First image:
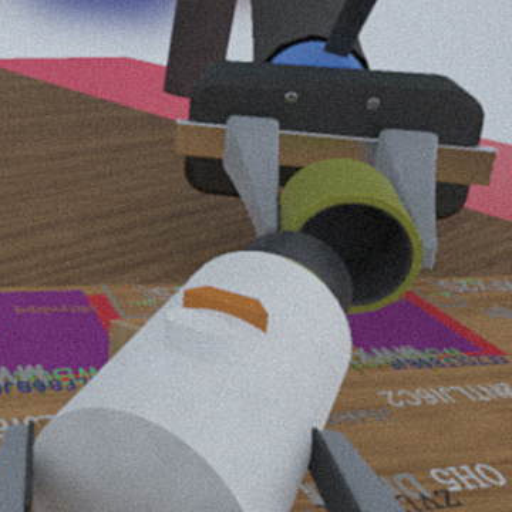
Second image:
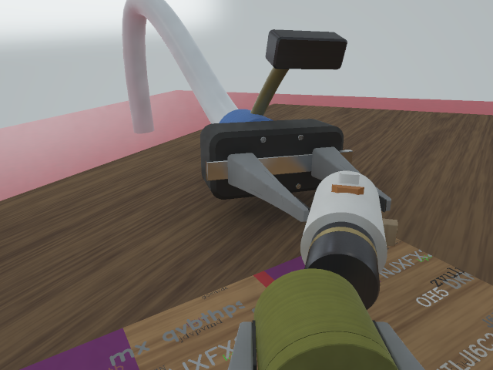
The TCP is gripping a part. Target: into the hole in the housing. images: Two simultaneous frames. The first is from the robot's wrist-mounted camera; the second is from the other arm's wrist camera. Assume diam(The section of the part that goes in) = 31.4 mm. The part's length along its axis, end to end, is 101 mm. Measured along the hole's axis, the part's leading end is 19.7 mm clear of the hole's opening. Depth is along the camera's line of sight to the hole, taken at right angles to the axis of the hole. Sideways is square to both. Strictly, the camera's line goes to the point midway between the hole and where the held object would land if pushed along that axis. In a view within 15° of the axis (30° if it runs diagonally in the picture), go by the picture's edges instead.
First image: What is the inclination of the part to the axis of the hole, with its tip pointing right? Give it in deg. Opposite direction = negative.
17
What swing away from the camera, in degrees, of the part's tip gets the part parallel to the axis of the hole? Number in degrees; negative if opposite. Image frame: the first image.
-6
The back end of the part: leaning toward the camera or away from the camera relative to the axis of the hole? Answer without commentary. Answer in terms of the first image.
toward
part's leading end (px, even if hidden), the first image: [293, 282]
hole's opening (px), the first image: [350, 255]
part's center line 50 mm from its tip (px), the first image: [234, 369]
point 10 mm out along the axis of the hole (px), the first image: [355, 270]
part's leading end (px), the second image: [339, 286]
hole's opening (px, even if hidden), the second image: [307, 315]
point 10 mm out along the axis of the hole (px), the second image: [302, 298]
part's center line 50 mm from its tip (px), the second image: [343, 234]
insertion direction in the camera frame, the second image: [0.04, 0.32, -0.95]
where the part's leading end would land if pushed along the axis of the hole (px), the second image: [354, 317]
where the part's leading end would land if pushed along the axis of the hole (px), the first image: [289, 252]
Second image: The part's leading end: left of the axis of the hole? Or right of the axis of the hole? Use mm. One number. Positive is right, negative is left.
15.5
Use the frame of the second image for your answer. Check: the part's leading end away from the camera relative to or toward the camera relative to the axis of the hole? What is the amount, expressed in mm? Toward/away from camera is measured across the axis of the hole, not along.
away, 7.7 mm
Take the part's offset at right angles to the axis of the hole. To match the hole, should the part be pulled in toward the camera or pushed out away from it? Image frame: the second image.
Pulled in
